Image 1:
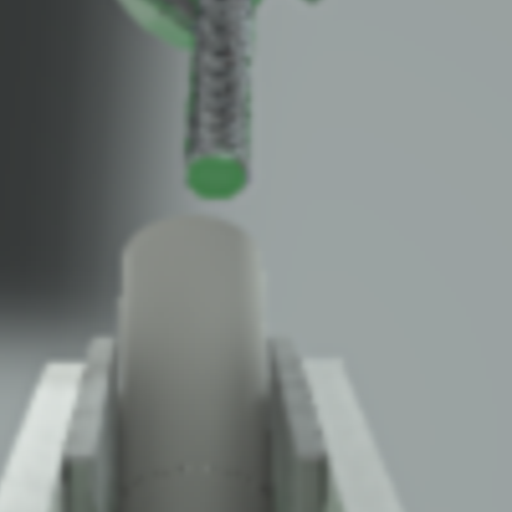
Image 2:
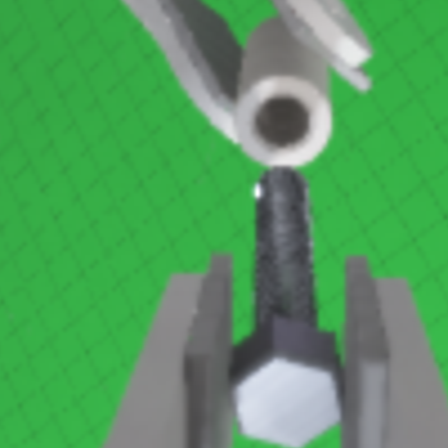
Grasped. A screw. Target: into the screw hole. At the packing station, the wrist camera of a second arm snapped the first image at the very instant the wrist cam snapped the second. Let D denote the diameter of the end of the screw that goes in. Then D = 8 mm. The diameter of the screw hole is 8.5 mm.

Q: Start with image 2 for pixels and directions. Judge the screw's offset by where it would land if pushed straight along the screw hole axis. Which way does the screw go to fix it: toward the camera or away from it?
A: Toward the camera, 4.6 mm.

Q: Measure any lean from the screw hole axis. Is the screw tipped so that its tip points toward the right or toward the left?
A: Its tip points toward the left.

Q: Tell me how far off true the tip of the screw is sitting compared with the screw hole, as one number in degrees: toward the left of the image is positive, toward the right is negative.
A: 1.6°

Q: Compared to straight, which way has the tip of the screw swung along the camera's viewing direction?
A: Toward the camera
